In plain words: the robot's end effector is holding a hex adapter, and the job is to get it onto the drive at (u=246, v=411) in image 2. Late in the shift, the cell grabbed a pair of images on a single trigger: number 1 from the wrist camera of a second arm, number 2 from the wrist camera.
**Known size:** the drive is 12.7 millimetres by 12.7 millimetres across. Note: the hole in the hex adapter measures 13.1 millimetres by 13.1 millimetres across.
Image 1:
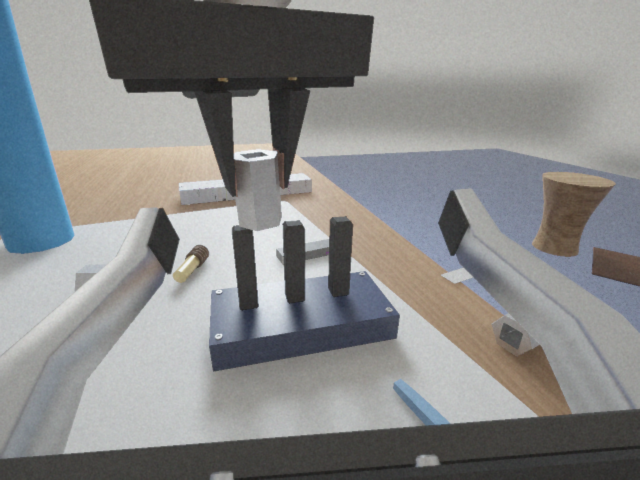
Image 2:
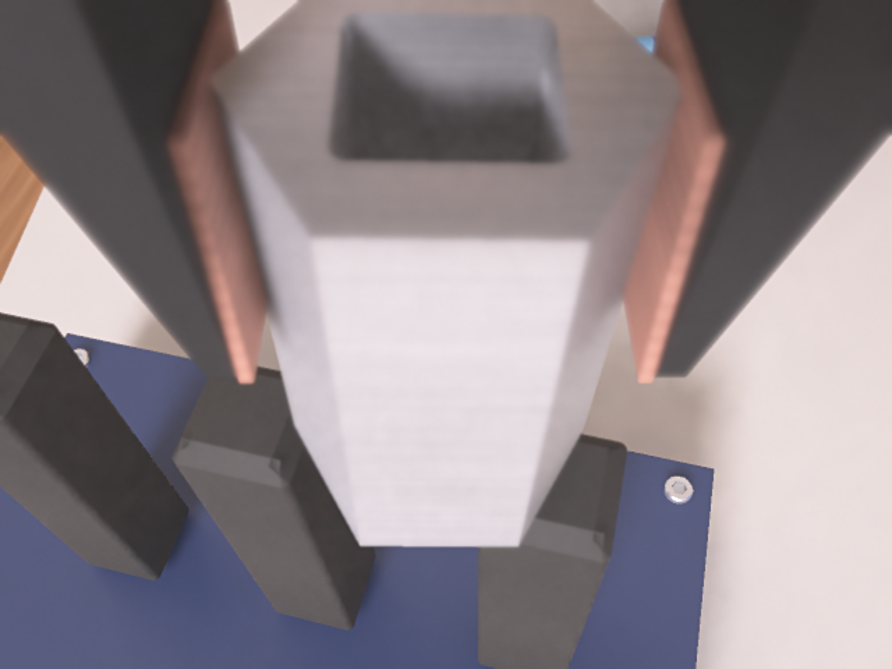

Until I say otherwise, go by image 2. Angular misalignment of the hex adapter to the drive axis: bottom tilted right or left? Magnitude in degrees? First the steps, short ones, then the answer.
Bottom at (439, 427)
30 mm back along its center line: (445, 210)
If it were straight, that would be at (423, 221)
The difference has a component of 25.5 px right
At about 14.72 px/mm, that's 25.5 / 14.72 = 1.7 mm
Its top leans asin(1.7 / 30) = 3° that way, so its bottom points left
Final answer: 3° left

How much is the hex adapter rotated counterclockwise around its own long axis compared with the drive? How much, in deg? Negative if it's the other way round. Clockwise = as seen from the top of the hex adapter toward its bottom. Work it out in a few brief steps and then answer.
Across its bottom, its midline runs from (304, 426) to (574, 428)
Matched to the drive, that would run from (311, 397) to (573, 458)
So it's rolled about 14° counterclockwise
Final answer: 14

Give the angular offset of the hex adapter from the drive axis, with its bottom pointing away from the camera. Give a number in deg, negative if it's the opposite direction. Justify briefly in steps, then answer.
If it were straight, the hex adapter would be seen about 27° from end-on
It's seen about 29° from end-on
Its top leans 29 - 27 = 2° away from the camera, so its bottom points towards the camera
Final answer: -2

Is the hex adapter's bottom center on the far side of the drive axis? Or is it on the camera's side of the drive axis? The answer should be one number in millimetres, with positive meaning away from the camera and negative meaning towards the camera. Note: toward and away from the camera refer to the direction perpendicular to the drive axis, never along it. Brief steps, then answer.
Image 2: bottom at (439, 427), drive at (246, 411)
Image 1: bottom at (261, 221), drive at (293, 223)
Let g be the gap along the axis, d the offset away from image 2's camera, and s the offset to the right in image 2
s ≈ 17.7 mm
In image 2 it looks -9.2 mm out along the axis: 0.52 g + 0.84 d - 0.16 s = -9.2
In image 1 it looks 1.1 mm out along the axis: 0.93 g - 0.27 d - 0.25 s = 1.1
Solving: g = 3.2 mm, d = -9.5 mm
Final answer: -9.5
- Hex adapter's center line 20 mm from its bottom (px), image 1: (257, 190)
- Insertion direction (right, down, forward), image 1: [-0.01, 0.91, 0.41]
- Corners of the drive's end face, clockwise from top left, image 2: (218, 358), (312, 378), (276, 468), (177, 445)
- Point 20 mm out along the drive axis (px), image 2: (192, 295)
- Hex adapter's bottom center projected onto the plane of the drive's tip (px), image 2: (440, 442)
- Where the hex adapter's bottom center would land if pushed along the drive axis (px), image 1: (261, 226)
